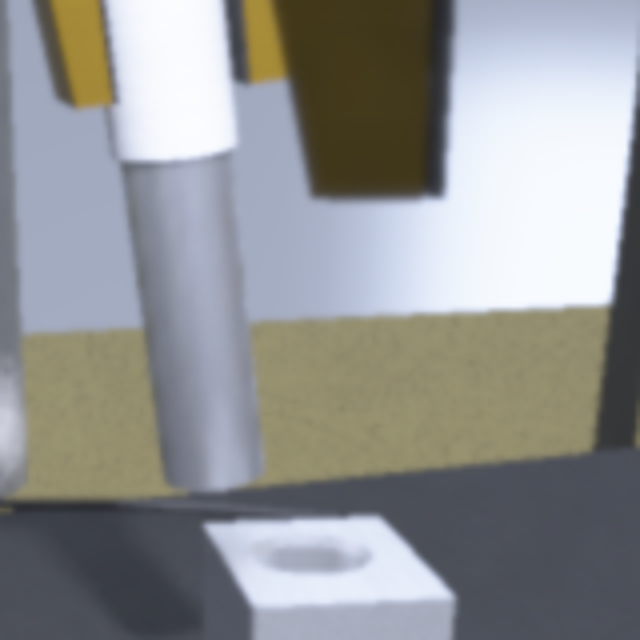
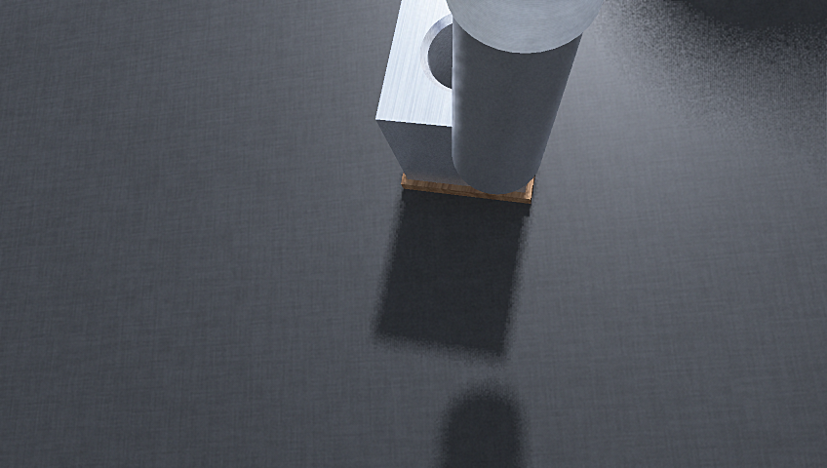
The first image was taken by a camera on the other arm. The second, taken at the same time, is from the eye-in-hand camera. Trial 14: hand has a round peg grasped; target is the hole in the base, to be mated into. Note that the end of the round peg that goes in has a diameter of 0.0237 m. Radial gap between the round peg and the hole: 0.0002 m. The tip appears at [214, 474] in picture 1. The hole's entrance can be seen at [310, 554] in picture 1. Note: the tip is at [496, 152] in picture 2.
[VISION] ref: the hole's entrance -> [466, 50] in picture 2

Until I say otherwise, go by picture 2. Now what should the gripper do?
Tilt the round peg's upper end 7.6 degrees to the left, pivoting on its tip. Move the round peg 2.6 mm to the left and 37.5 mm further from the camera. Then slide it straight in.
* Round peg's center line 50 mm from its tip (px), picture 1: [187, 252]
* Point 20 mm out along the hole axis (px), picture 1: [313, 464]
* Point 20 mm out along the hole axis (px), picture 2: [458, 10]
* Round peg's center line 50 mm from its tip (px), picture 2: [513, 49]
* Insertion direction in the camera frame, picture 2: [0.18, 0.29, 0.94]
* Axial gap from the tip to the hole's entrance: 8.8 mm
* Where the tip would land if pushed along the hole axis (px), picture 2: [499, 164]
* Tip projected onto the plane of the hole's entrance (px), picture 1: [213, 510]
